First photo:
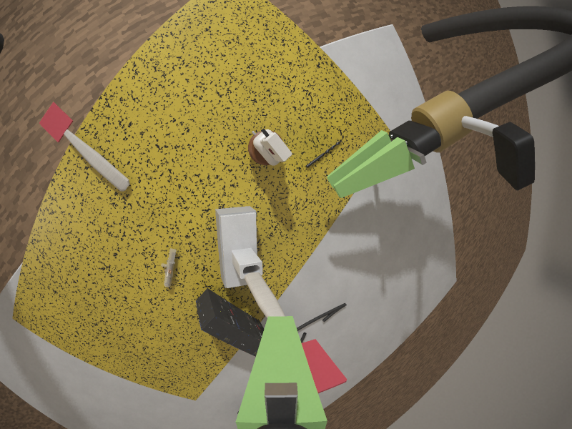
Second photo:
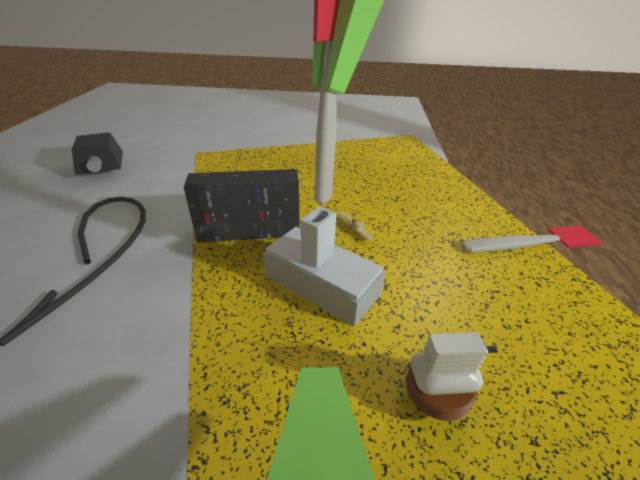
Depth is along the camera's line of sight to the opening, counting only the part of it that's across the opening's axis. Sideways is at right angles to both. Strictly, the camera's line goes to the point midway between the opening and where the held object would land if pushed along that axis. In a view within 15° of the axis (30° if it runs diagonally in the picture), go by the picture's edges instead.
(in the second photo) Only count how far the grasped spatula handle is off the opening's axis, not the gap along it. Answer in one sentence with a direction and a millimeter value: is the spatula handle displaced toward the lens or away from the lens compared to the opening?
It is displaced 2 mm away from the lens.
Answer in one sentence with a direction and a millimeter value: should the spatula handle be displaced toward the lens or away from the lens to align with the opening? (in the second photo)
It should be displaced 2 mm toward the lens.
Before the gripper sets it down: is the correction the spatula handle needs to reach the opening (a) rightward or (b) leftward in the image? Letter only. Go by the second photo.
b
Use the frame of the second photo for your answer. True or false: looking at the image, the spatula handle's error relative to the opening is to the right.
True
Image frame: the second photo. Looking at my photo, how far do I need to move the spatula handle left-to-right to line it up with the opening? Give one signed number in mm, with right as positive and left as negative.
-3 mm
